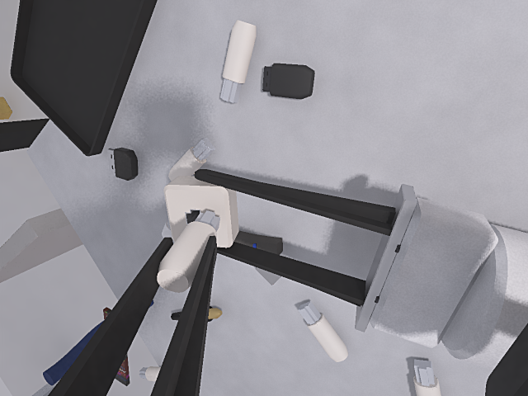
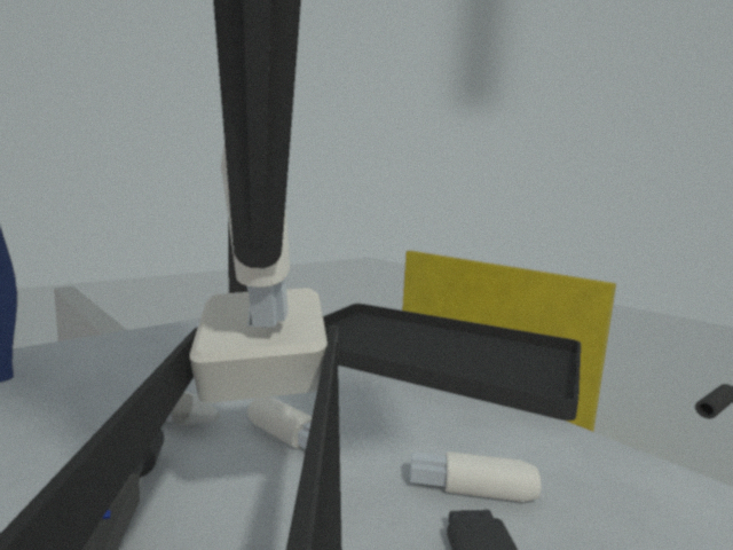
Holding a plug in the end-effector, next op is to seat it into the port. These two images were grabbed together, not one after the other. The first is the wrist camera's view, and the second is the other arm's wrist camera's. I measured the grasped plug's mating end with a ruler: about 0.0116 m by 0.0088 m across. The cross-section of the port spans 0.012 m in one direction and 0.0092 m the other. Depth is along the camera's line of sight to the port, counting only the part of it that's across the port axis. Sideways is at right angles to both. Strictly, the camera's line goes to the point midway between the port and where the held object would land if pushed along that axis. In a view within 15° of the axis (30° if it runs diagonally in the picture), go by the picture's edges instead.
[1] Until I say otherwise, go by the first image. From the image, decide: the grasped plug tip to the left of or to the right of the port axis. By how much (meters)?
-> 0.0065 m right
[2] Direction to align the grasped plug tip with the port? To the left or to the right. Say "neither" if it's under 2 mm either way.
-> Left
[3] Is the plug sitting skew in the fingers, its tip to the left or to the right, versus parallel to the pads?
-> Right
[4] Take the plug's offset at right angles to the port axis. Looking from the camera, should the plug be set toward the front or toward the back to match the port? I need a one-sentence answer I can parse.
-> It should be set toward the back.
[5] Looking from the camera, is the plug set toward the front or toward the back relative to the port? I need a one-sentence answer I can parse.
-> It is set toward the front.
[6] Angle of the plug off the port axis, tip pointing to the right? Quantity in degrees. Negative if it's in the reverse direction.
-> -2
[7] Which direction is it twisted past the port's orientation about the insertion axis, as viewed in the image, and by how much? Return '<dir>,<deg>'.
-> clockwise,14
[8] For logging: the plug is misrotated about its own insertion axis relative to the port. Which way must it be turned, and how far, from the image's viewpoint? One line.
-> counterclockwise 14 degrees
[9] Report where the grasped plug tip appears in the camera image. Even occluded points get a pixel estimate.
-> [209, 219]
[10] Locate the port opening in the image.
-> [196, 218]
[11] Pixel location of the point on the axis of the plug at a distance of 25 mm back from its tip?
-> [195, 244]
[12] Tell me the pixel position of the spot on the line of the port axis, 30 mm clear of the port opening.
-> [173, 246]
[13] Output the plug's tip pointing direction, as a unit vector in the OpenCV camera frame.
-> [0.13, -0.41, 0.90]
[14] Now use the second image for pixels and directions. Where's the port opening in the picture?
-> [260, 315]
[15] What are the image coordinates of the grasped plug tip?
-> [268, 316]
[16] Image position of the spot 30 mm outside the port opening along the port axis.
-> [251, 230]
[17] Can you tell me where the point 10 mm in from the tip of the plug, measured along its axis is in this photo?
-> [265, 288]
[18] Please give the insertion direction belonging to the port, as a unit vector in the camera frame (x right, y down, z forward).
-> [-0.02, 0.90, 0.45]
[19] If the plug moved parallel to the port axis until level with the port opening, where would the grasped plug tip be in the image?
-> [270, 332]
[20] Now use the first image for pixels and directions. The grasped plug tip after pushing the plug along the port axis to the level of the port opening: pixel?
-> [213, 215]
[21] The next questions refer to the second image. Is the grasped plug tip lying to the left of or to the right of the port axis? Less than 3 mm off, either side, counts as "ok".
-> ok
